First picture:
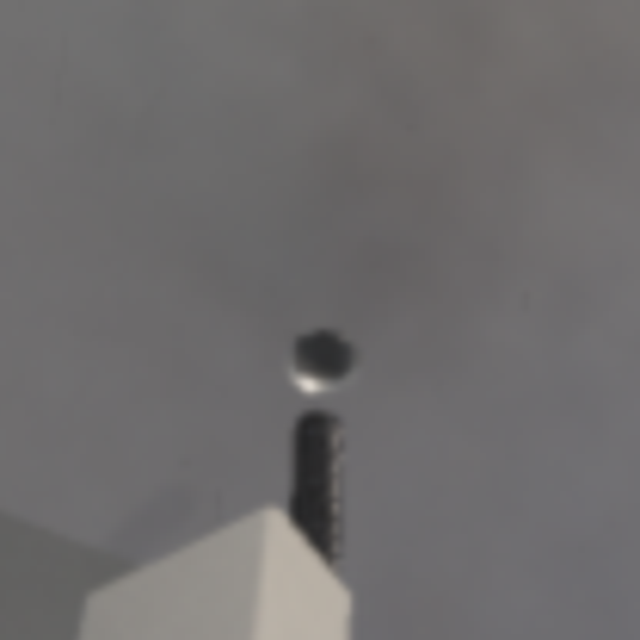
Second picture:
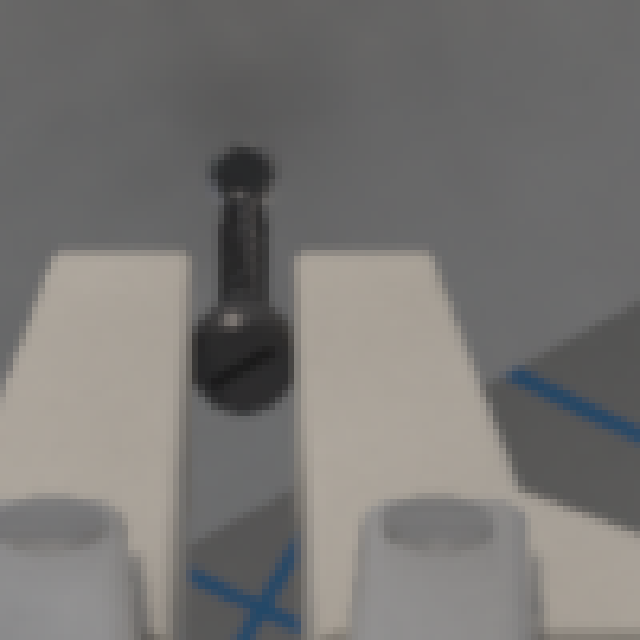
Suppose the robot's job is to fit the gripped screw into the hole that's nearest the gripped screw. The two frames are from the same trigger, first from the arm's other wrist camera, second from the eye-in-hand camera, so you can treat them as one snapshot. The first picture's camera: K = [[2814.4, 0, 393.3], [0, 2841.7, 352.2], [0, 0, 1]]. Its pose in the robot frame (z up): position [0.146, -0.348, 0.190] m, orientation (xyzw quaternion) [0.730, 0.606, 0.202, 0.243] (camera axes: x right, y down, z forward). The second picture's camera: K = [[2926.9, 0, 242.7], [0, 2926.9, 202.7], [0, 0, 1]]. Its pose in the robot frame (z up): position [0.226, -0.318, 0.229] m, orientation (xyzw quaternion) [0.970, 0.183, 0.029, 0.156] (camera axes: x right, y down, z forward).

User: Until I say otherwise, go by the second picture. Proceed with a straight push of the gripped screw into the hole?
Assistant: Yes. It's lined up and straight, so push it straight in.
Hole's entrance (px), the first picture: x=323, y=361
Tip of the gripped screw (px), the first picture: x=318, y=426
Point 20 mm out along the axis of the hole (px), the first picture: x=316, y=581
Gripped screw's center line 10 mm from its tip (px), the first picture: x=314, y=537
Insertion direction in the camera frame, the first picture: [0.00, -0.60, 0.80]
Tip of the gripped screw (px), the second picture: x=243, y=212
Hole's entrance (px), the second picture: x=243, y=178
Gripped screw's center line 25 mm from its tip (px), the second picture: x=243, y=360
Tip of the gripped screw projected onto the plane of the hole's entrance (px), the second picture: x=243, y=181
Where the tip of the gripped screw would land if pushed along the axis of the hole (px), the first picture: x=320, y=363
